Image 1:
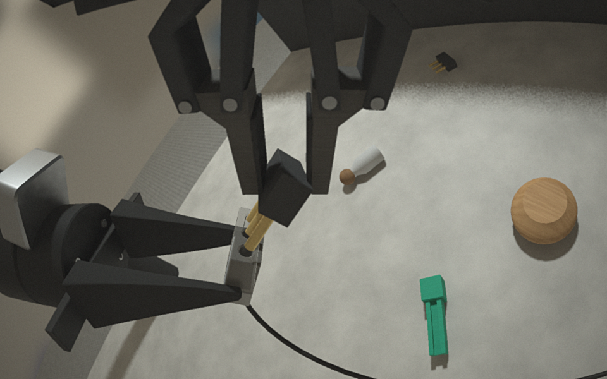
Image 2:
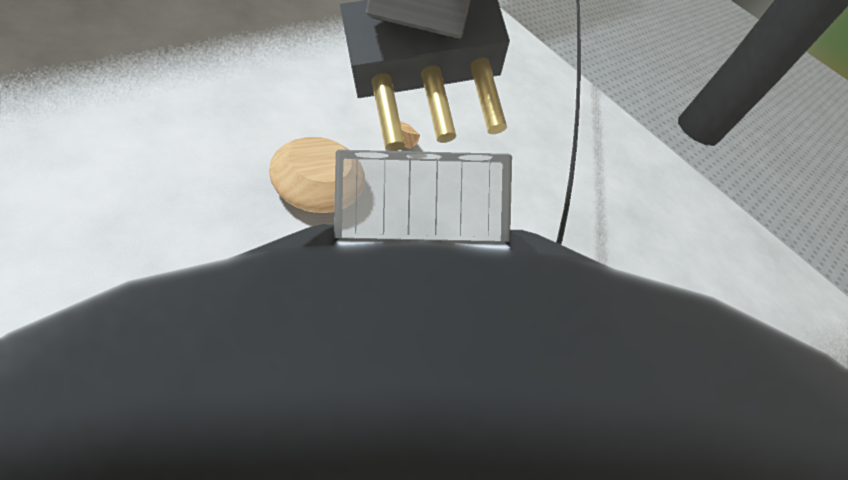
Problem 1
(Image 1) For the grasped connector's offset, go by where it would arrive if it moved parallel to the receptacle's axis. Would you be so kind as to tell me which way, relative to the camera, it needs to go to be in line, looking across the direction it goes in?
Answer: Away from the camera
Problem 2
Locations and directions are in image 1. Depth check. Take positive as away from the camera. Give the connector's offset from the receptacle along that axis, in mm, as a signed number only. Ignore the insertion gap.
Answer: -5.1
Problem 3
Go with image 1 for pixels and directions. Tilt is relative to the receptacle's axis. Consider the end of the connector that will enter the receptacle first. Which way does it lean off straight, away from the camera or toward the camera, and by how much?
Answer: Toward the camera, 13°
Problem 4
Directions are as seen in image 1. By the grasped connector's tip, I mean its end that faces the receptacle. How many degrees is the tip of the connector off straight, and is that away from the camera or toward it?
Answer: 13°, toward the camera
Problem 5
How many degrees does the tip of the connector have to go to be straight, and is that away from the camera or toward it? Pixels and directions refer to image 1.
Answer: 13°, away from the camera
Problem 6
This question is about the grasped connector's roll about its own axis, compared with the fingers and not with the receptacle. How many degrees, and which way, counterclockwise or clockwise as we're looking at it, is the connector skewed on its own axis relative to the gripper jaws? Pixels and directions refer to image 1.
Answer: 9 degrees counterclockwise
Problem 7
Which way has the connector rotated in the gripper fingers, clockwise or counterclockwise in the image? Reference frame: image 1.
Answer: Counterclockwise
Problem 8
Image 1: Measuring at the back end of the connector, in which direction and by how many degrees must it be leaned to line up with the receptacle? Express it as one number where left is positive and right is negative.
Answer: +17°
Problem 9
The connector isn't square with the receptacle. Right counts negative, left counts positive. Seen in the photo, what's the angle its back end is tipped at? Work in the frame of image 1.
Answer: -17°
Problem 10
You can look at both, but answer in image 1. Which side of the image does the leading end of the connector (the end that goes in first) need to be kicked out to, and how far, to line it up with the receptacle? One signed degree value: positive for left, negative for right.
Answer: -17°
